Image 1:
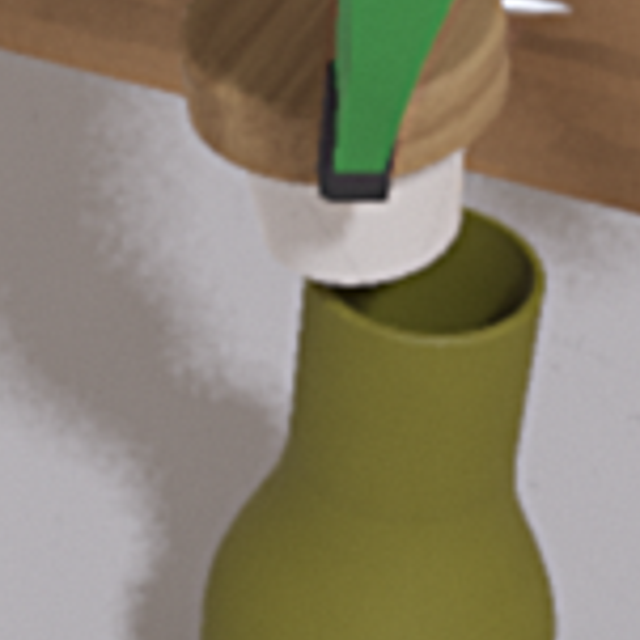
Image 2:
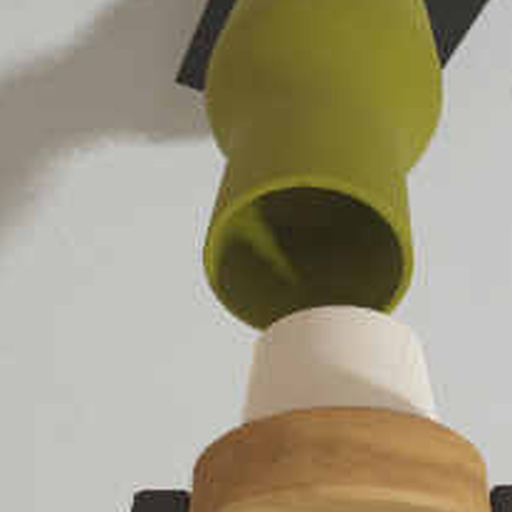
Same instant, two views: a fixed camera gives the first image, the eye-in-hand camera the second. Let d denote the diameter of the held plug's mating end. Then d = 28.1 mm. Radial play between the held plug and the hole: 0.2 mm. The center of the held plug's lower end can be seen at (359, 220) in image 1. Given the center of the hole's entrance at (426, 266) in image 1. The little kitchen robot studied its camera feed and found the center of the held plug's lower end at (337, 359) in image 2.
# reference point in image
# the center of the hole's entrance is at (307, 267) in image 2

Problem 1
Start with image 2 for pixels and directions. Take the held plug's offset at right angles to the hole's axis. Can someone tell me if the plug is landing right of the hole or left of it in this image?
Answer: It's landing right of it.
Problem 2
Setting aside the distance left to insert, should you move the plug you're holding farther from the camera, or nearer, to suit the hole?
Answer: Nearer
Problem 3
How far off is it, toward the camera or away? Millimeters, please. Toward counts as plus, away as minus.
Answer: -9.3 mm
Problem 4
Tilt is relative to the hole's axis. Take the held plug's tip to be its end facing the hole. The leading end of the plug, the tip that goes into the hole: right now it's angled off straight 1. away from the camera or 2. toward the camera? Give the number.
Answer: 2
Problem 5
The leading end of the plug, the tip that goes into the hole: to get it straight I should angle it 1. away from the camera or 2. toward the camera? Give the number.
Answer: 1
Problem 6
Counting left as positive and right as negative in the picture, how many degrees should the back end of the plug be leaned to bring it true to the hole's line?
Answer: 2°
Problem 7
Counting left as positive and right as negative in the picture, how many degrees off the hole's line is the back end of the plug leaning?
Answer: -2°
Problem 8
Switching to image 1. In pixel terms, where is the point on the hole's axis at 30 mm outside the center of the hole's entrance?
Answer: (452, 72)
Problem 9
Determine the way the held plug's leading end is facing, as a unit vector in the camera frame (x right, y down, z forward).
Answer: [0.15, 0.77, 0.62]
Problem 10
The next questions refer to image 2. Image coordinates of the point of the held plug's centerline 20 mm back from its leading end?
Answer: (339, 480)
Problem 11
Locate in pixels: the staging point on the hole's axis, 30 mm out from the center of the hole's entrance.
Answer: (295, 419)
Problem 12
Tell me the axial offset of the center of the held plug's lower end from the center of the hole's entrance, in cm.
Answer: 0.99 cm
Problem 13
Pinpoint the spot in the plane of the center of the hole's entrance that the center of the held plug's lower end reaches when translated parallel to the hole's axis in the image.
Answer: (338, 315)
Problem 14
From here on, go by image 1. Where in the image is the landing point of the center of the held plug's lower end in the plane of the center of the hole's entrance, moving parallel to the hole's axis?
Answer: (352, 283)
